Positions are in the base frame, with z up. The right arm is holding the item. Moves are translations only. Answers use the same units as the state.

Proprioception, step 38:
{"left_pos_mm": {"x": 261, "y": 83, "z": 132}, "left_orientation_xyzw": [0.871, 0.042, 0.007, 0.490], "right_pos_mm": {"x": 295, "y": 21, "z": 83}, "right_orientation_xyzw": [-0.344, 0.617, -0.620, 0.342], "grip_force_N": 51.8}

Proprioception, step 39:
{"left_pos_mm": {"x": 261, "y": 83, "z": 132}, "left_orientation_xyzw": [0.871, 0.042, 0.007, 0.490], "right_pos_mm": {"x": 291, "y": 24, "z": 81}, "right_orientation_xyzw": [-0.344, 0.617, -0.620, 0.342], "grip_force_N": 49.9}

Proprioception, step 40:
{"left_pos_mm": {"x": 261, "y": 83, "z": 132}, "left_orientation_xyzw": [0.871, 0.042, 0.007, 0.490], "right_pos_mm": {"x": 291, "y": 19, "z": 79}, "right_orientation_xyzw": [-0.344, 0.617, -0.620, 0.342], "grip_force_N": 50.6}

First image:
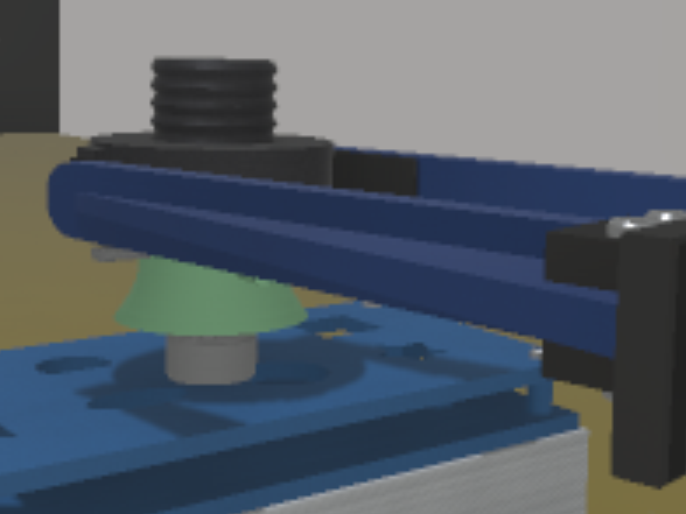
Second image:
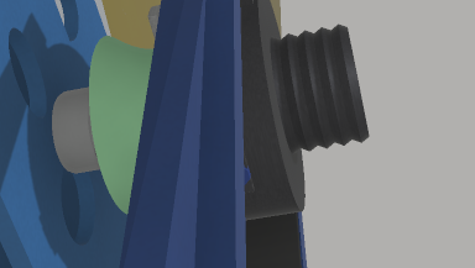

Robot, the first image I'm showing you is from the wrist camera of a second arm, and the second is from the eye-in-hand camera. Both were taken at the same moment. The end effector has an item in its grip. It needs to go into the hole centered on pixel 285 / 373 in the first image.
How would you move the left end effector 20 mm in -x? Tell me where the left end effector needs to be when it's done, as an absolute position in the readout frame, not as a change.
{"x": 241, "y": 83, "z": 132}

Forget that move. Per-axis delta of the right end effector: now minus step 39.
{"x": 0, "y": -5, "z": -2}
